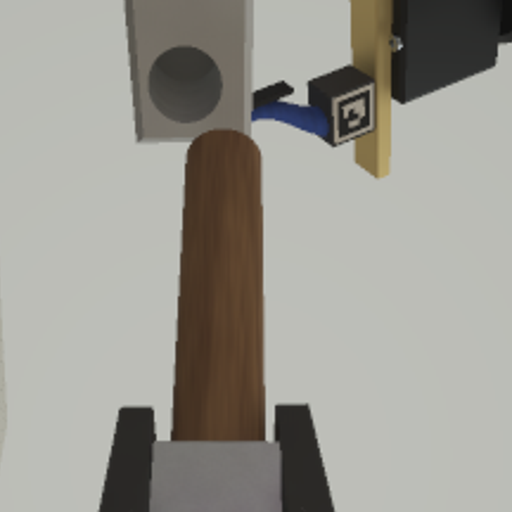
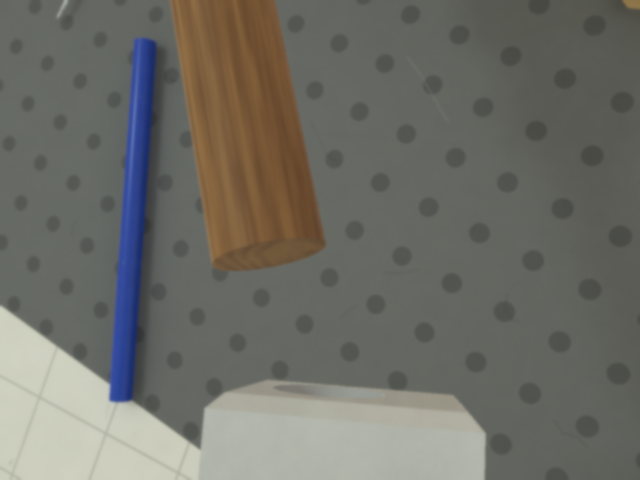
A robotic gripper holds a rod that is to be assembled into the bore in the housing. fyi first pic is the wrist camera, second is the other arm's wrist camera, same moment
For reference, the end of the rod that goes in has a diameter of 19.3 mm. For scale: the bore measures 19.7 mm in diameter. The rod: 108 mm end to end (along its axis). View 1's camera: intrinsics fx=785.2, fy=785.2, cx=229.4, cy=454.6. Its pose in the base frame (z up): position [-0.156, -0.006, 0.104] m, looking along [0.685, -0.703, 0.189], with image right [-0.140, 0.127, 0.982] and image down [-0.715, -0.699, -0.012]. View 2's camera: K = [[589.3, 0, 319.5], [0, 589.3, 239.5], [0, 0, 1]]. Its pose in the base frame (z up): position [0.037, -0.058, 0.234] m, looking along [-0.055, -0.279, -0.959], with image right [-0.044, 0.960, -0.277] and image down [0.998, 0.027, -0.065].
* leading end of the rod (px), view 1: (223, 160)
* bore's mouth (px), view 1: (185, 85)
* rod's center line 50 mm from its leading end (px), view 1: (220, 317)
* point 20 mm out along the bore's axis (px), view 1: (184, 117)
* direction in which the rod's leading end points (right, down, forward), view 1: [0.01, -0.88, 0.48]
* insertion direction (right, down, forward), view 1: [-0.04, -0.72, 0.70]
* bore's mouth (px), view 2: (328, 390)
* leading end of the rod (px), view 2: (269, 255)
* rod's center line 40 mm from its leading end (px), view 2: (231, 47)
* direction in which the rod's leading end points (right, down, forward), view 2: [0.20, 0.95, -0.24]
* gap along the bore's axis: 22.2 mm
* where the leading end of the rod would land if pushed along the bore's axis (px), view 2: (258, 390)
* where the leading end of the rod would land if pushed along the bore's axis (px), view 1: (221, 123)
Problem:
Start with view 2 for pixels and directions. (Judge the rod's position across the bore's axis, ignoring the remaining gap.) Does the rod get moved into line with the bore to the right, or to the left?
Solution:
right
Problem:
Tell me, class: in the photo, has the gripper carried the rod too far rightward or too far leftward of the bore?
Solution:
It has carried it too far leftward.
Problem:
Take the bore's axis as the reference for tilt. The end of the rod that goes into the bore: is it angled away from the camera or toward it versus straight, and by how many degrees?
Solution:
Toward the camera, 6°
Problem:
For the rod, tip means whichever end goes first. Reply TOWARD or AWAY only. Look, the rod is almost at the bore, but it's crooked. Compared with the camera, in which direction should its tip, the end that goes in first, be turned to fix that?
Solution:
AWAY
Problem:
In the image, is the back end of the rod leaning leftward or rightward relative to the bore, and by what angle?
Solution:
Leftward, 15°
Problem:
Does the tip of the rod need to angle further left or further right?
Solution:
Further left
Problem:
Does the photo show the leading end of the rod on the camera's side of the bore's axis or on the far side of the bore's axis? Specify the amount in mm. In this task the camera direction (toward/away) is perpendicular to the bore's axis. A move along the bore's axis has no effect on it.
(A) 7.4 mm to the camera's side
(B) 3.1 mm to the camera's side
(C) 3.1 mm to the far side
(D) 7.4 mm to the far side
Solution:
A
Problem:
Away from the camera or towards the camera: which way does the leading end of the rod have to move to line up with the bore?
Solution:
away
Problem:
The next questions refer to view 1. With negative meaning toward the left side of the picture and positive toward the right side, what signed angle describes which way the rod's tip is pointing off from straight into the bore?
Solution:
+3°
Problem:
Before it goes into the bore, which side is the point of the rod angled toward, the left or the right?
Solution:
It's angled toward the right.
